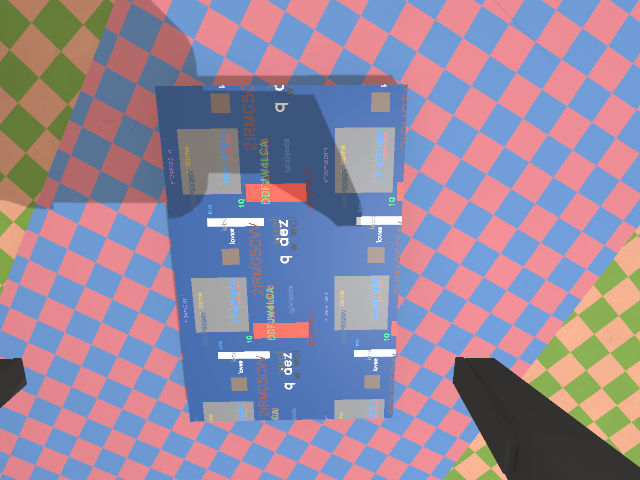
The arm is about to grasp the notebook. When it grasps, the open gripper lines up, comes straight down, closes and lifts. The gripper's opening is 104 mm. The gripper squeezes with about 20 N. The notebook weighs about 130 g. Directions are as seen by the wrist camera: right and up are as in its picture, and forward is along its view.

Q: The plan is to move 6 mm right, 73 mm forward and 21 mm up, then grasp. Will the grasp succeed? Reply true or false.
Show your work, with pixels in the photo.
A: Open fingertips: (164, 265) and (410, 266)
Their height above the table: 6 mm
Way in: clear.
The fingers overlap it by 6 mm from their tips.
Width at the pads: 91 mm
Once gripped, the pads press on it head-on.
Weight: about 130 g
Center of mass: (288, 266), 2 mm horizontally from the middle of where it's gripped
The pads can hold that.
Answer: true
